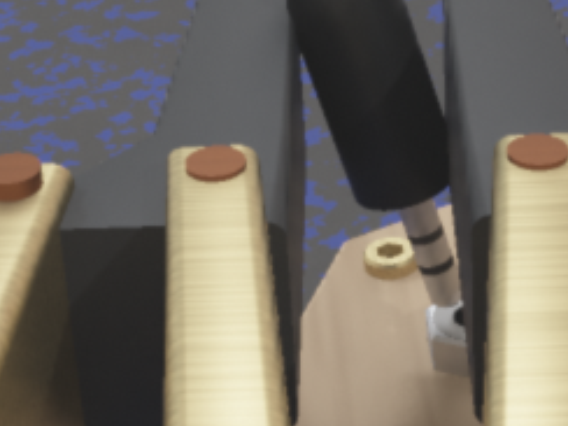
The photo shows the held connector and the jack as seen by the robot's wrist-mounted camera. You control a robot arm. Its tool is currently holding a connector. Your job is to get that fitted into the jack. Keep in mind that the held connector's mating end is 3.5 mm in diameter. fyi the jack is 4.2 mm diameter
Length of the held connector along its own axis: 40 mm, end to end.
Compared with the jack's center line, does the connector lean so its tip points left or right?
right

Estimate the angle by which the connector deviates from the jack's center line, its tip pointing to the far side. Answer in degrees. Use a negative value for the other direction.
-1

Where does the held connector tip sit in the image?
(449, 300)

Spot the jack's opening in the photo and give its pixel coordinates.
(474, 316)

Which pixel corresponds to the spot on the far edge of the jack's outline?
(472, 303)

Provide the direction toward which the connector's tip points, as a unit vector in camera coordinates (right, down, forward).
[0.33, 0.86, 0.40]

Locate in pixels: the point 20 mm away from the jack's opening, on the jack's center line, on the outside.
(460, 135)

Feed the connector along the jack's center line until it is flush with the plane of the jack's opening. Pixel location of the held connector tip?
(450, 317)

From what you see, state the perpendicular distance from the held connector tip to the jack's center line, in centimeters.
0.22 cm
